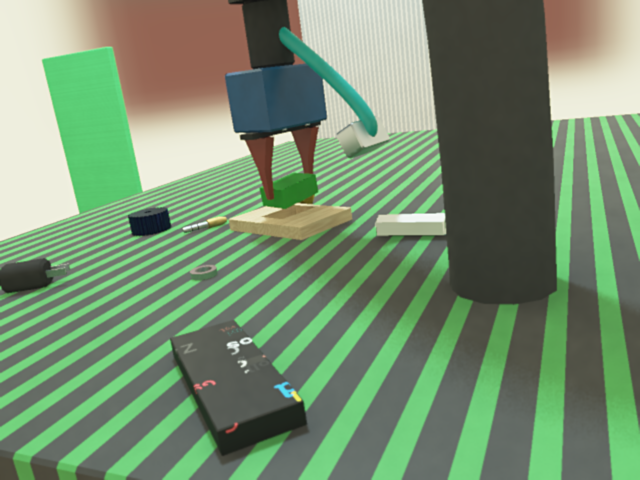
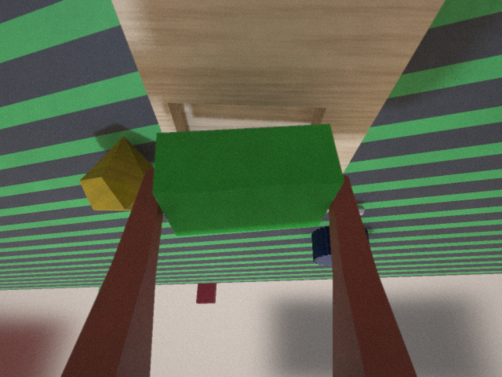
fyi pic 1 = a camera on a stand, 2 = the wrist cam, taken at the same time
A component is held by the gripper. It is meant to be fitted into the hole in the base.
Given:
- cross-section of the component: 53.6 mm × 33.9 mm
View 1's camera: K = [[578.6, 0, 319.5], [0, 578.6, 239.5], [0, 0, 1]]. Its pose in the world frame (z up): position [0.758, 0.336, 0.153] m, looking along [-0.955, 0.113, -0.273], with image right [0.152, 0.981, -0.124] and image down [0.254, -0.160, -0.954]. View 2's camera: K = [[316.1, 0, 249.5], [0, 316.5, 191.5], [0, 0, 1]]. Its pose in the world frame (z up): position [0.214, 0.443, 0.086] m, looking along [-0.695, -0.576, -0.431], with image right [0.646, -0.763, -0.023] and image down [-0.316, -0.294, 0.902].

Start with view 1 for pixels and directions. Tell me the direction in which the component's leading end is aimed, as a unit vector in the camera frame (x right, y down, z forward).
[0.16, 0.91, 0.37]
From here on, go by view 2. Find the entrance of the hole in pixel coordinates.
[246, 135]
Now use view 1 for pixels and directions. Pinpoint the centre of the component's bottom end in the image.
[291, 199]
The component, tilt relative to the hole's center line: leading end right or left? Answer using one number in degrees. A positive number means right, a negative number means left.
3
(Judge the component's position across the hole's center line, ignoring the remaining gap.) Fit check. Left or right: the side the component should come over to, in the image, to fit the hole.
Left
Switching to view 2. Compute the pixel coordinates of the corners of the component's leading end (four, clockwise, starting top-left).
[158, 132], [328, 123], [308, 177], [178, 185]
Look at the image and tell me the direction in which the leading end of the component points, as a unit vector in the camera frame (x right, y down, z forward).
[-0.08, -0.88, 0.46]
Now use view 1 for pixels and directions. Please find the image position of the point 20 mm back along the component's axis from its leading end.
[287, 182]
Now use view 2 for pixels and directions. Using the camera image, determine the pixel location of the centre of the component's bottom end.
[244, 158]
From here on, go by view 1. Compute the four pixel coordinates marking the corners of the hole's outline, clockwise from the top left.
[260, 216], [294, 204], [316, 206], [282, 219]
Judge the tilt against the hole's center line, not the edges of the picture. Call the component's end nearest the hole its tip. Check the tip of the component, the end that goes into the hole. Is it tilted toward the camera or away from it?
Away from it
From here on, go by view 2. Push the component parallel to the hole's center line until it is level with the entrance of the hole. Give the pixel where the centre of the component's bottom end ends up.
[245, 126]
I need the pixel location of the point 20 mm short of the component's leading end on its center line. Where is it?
[248, 209]
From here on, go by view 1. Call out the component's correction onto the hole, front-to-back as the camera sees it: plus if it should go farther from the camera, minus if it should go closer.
+4.0 mm
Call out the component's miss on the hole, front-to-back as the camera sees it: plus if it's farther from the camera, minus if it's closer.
-4.0 mm
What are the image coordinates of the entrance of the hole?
[288, 211]
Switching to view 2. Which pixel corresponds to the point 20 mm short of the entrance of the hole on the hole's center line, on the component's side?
[245, 180]
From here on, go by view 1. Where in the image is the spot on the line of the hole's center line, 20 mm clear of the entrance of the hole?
[286, 193]
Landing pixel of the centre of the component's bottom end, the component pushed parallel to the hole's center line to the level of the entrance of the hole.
[293, 211]
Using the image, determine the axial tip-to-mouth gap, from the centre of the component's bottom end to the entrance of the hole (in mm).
14.0 mm
